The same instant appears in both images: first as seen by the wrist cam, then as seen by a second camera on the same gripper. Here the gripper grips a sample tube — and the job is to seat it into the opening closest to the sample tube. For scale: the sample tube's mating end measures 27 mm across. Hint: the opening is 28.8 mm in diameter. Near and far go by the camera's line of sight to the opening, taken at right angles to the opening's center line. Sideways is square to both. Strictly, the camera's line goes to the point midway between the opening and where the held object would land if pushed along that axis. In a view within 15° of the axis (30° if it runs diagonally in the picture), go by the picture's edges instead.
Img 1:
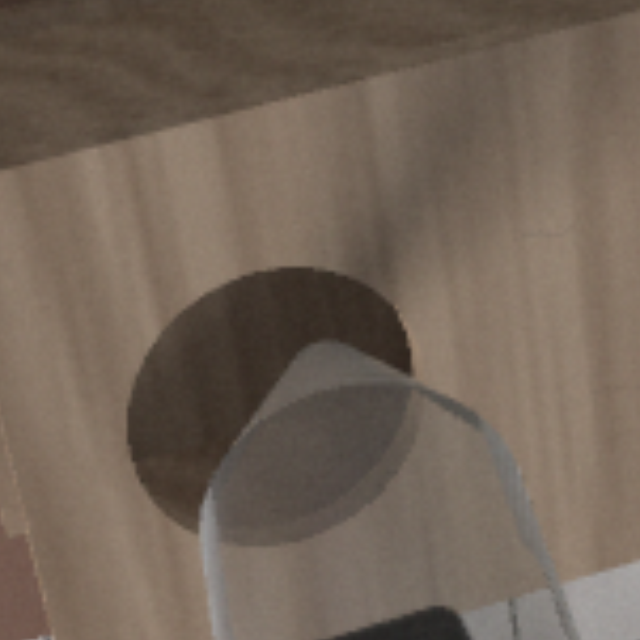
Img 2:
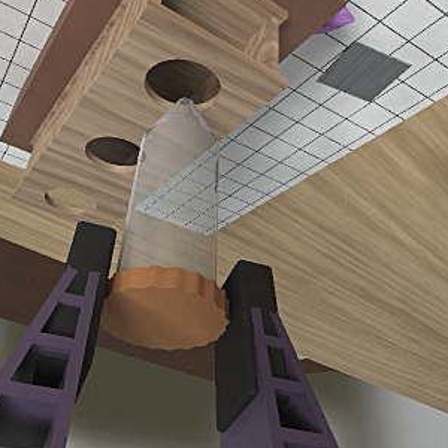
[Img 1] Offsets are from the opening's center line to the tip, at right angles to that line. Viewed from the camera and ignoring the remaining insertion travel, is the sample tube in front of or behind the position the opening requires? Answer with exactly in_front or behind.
in_front
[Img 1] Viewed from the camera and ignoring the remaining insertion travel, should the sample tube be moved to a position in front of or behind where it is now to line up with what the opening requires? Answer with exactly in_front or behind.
behind
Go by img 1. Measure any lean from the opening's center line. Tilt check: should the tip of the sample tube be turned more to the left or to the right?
left
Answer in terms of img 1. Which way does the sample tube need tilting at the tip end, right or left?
Left
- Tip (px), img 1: (326, 373)
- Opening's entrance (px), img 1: (278, 410)
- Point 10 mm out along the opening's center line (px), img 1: (309, 459)
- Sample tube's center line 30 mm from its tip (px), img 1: (373, 564)
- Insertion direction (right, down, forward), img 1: [-0.29, -0.43, 0.85]
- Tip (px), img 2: (185, 105)
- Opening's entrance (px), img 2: (182, 87)
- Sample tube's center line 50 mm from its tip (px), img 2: (173, 209)
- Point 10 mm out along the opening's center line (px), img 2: (179, 108)
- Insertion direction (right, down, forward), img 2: [0.10, -0.81, 0.58]
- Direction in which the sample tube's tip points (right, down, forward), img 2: [0.05, -0.70, 0.71]
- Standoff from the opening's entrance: 3.3 mm
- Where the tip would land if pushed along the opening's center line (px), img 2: (186, 98)
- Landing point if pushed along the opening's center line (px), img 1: (315, 358)
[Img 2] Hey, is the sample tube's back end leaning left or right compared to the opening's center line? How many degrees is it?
Right, 1.5 deg
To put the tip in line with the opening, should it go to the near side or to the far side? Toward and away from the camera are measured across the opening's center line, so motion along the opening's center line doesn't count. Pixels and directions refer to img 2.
Near side
